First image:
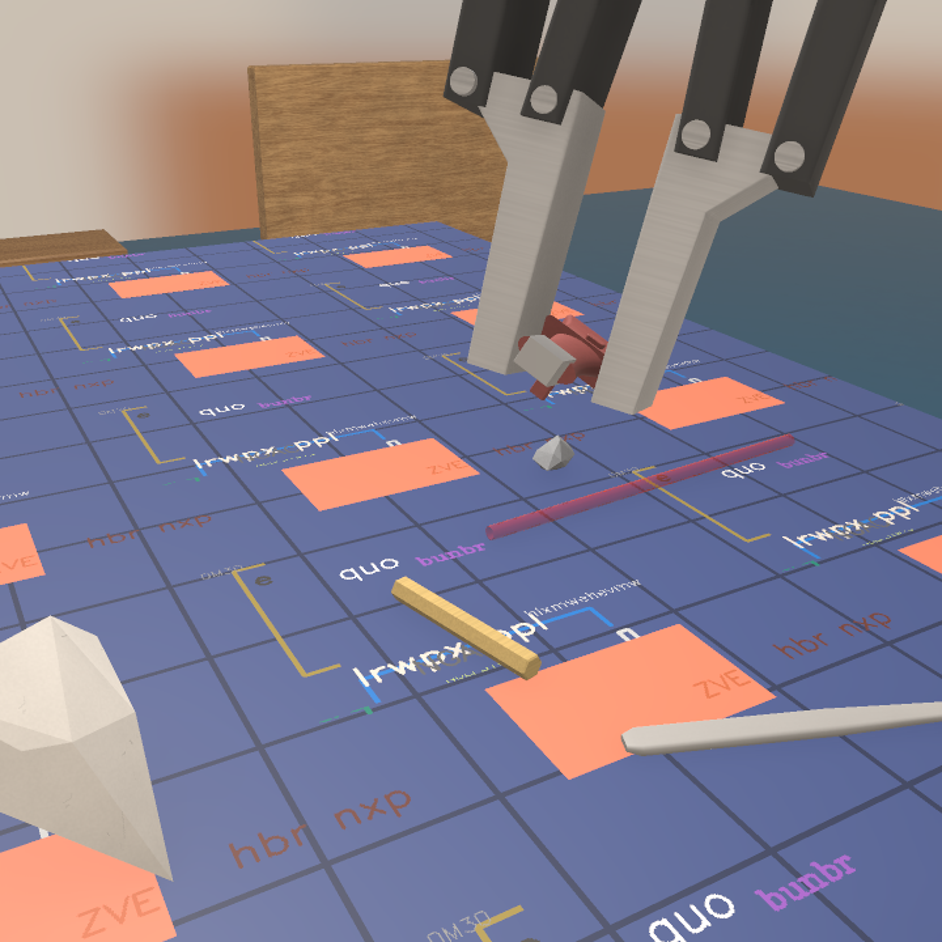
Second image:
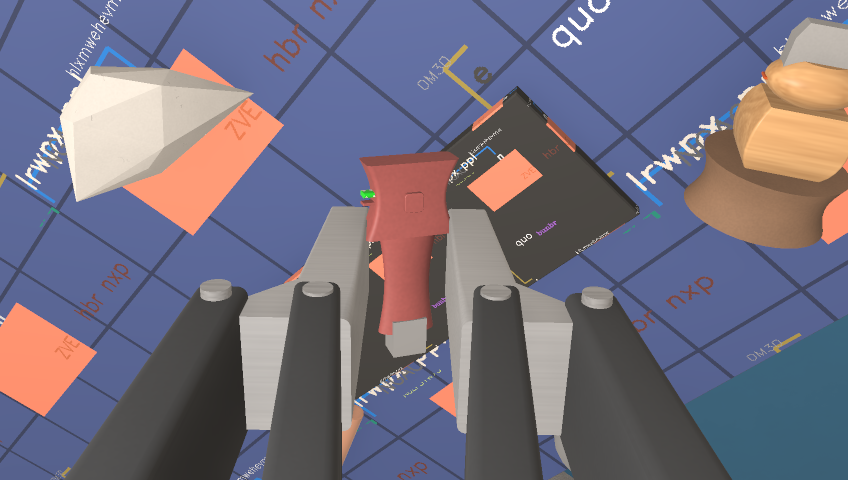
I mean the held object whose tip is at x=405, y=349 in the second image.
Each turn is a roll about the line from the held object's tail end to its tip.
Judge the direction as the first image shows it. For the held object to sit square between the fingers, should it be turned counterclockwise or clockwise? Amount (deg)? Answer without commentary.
Counterclockwise, 20 degrees
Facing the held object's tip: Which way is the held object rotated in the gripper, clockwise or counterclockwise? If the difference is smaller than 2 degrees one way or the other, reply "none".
Clockwise
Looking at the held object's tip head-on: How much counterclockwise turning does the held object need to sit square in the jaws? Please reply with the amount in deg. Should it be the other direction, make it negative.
20
